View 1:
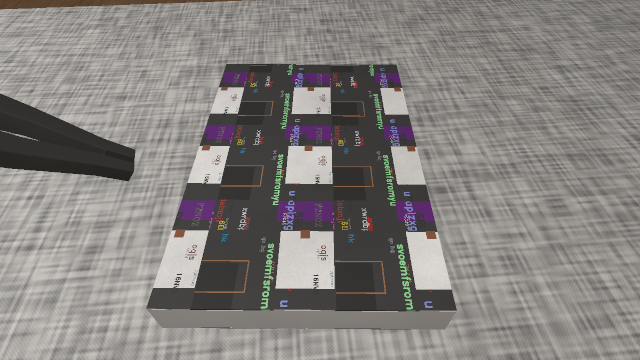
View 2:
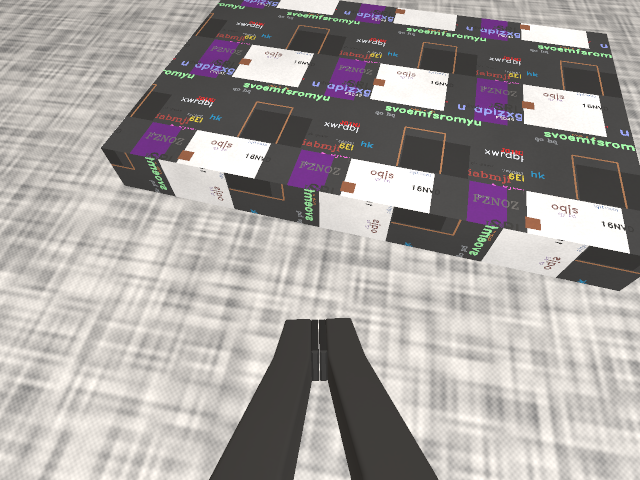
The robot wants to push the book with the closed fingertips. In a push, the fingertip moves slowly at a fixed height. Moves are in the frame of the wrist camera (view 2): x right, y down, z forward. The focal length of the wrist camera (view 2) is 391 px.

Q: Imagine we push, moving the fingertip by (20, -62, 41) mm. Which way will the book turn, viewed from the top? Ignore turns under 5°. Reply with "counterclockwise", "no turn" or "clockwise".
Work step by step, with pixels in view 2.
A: The push goes from (318, 332) to (366, 164).
In view 2, it goes mostly up.
The center of mass is at (381, 104). Projected to the push's height, it's at (380, 108).
The push's line passes through the center of mass.
Pushing up, through the center of mass, slides it with almost no turn.
Answer: no turn
